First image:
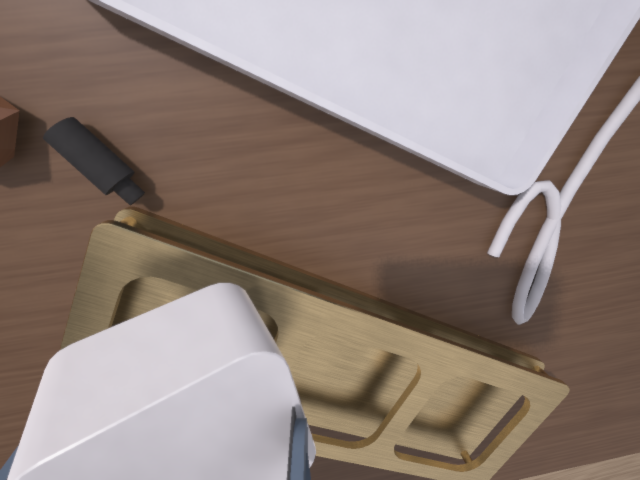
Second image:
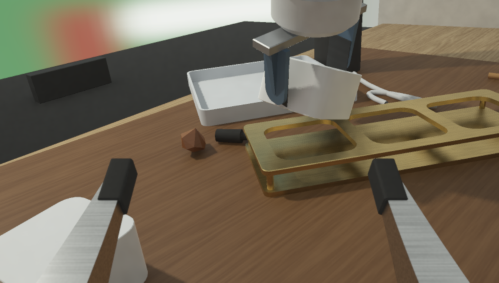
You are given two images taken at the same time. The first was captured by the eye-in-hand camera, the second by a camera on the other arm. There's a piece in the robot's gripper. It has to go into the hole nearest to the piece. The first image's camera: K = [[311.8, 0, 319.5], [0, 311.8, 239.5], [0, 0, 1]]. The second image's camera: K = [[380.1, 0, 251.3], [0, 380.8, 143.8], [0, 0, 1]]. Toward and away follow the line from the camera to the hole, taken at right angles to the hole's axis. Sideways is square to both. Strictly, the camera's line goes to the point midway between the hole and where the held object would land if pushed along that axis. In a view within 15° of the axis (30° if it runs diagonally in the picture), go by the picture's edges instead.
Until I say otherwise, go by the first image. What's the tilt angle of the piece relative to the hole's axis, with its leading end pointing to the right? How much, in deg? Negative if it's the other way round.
-20

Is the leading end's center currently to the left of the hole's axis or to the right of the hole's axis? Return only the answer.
right

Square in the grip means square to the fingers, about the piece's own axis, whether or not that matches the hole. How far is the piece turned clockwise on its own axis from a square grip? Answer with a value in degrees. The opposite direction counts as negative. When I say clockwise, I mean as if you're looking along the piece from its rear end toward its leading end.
-10

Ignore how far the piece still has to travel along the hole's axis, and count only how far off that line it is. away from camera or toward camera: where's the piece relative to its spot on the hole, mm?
toward camera, 10.3 mm

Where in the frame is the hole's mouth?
(187, 356)

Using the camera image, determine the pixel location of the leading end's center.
(183, 376)

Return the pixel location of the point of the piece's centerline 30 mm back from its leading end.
(197, 459)

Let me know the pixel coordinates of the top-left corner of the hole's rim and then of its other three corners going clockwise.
(127, 267), (287, 319), (233, 424), (87, 393)

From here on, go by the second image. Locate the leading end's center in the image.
(303, 108)

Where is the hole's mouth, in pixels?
(307, 137)

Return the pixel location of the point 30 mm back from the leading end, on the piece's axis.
(314, 70)

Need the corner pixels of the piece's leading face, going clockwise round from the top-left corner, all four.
(252, 97), (294, 100), (353, 119), (316, 119)

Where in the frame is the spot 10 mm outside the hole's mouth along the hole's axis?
(307, 125)

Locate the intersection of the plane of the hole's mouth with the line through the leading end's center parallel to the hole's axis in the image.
(304, 132)

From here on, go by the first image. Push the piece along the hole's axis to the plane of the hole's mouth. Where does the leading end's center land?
(197, 337)

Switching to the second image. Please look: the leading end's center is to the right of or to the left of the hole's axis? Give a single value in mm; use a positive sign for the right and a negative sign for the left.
-2.5

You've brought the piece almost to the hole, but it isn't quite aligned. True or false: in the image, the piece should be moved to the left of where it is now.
False
